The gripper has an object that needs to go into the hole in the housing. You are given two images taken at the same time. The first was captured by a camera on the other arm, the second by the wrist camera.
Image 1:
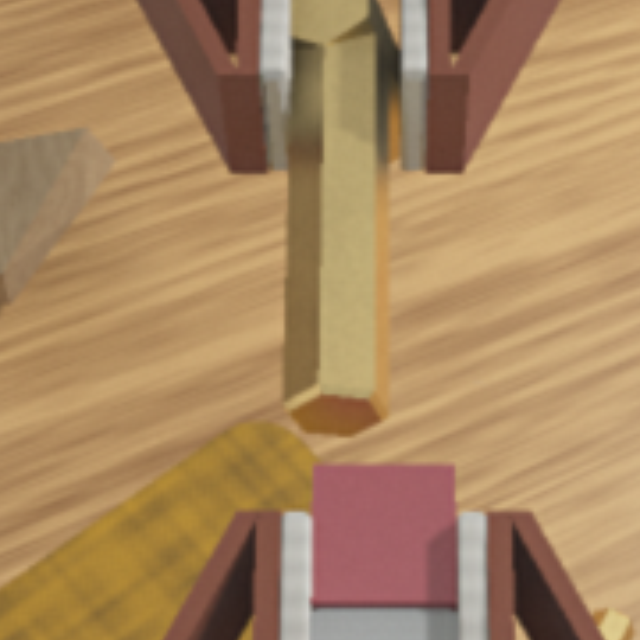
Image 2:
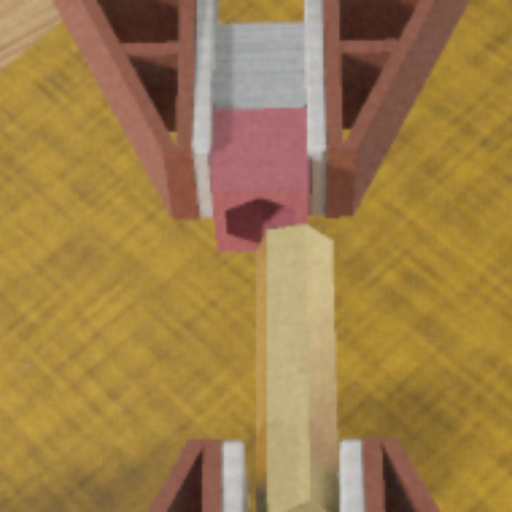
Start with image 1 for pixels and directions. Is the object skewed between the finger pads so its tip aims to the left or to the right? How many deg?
0 deg
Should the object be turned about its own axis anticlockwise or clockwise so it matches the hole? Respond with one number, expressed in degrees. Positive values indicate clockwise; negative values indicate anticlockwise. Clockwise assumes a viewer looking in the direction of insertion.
-17
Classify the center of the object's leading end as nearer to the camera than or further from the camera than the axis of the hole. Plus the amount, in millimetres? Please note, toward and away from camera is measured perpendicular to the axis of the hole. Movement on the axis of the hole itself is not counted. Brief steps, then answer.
Image 1: tip at (336, 416), hole at (384, 499)
Image 2: tip at (294, 242), hole at (261, 221)
Let g be the gap along the axis, d the offset away from image 1's camera, and s the offset to the right in image 1
s ≈ -3.6 mm
In image 1 it looks 6.3 mm out along the axis: 0.9 g - 0.44 d - 0.01 s = 6.3
In image 2 it looks 2.1 mm out along the axis: 0.82 g + 0.57 d + 0.02 s = 2.1
Solving: g = 5.2 mm, d = -3.6 mm
=> nearer, 3.6 mm
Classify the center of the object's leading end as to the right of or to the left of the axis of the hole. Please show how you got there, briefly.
Tip at (336, 416), hole at (384, 499)
Gap along the axis ≈ 5.2 mm
Pushed straight in, it lands at (335, 477)
Its miss has a component of 48.5 px to the left
Scale that way ≈ 13.31 px/mm
Offset = 48.5 / 13.31 = 3.6 mm
=> left
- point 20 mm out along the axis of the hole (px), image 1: (384, 276)
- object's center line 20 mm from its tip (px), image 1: (339, 196)
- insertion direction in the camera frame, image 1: [0.00, 0.92, -0.40]
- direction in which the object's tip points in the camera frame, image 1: [0.00, 0.92, -0.40]
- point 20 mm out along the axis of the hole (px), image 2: (261, 380)
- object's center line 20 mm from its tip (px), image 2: (296, 408)
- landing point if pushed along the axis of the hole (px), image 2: (293, 202)
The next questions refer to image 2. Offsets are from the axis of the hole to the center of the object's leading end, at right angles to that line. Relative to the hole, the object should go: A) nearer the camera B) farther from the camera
B
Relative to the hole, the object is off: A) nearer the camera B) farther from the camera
A
